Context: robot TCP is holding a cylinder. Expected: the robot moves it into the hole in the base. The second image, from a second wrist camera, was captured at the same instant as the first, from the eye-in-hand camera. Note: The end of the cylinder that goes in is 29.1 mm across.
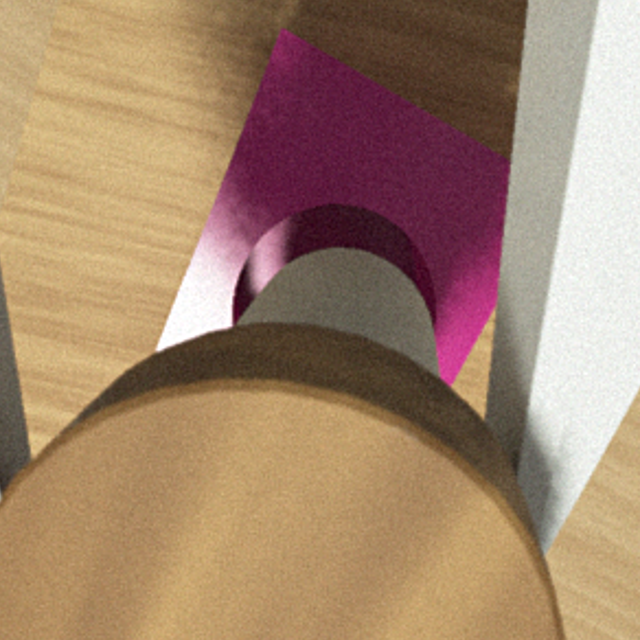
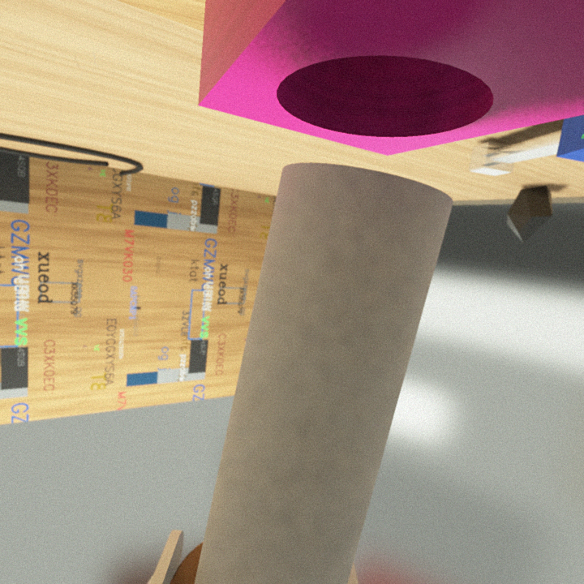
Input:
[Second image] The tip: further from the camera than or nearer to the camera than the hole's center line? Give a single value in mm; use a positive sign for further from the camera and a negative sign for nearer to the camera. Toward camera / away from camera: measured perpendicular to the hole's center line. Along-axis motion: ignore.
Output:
2.4
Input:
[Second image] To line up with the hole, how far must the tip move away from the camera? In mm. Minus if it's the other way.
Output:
-2.4
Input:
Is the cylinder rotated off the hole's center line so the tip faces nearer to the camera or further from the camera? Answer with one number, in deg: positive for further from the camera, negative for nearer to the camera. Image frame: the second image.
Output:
2
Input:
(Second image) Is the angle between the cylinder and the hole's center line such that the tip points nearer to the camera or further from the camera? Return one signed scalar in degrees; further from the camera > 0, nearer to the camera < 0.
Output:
2
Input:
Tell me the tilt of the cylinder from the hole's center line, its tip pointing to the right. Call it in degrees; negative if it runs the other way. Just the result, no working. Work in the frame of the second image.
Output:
6
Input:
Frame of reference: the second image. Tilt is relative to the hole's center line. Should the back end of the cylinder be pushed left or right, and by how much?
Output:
Right, 6°
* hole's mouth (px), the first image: (333, 320)
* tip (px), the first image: (337, 354)
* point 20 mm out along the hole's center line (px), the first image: (340, 348)
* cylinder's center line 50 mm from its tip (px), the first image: (313, 453)
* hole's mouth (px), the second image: (377, 107)
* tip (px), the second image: (364, 188)
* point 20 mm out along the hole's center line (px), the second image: (360, 231)
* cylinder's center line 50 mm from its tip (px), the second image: (300, 450)
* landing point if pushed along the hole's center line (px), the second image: (374, 112)
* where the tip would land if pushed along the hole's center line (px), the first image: (333, 336)
